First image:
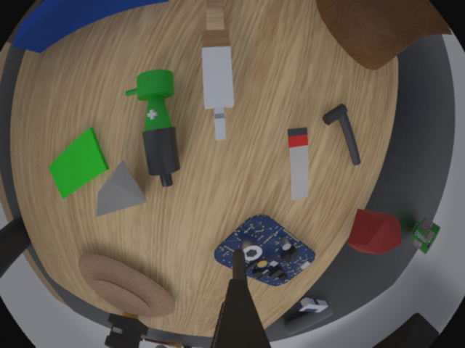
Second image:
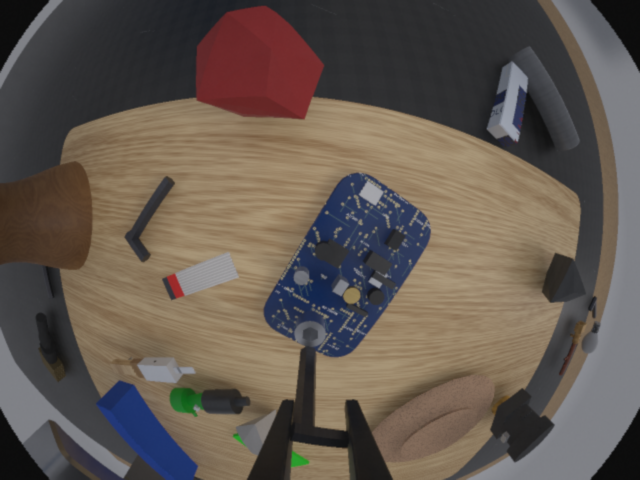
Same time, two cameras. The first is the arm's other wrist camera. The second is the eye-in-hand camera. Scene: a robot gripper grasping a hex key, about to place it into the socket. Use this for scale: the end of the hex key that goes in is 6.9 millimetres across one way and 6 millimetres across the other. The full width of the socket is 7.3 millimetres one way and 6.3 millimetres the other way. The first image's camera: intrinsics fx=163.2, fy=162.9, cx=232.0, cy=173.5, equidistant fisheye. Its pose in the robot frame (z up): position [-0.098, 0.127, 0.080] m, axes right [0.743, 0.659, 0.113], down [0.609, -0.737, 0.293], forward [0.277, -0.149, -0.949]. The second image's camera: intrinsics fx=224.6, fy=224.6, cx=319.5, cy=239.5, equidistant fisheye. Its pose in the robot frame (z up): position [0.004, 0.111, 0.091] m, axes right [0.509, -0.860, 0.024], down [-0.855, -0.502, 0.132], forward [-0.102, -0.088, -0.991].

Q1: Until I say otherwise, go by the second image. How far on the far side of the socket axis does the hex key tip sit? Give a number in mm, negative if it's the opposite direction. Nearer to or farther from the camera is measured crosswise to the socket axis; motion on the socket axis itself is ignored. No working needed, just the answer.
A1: +8.0
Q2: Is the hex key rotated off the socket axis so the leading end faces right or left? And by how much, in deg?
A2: 1.1 degrees right
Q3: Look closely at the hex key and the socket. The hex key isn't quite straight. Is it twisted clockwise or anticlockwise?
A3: anticlockwise
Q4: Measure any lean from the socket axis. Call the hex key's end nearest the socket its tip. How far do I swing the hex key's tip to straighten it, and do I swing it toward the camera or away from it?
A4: 6.9°, away from the camera
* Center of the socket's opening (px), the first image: [251, 253]
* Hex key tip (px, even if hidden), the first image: [238, 252]
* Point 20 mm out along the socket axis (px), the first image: [259, 280]
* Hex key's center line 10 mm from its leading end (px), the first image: [239, 265]
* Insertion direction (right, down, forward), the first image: [-0.11, -0.29, 0.95]
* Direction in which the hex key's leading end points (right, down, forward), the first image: [0.00, -0.25, 0.97]
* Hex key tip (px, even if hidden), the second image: [308, 351]
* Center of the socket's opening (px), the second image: [310, 334]
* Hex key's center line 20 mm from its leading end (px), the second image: [306, 388]
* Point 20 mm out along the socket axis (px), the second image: [309, 365]
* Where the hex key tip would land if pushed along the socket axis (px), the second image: [308, 350]
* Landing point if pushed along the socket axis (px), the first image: [238, 252]
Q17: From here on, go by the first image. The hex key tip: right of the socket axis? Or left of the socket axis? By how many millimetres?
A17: 7.0 mm left
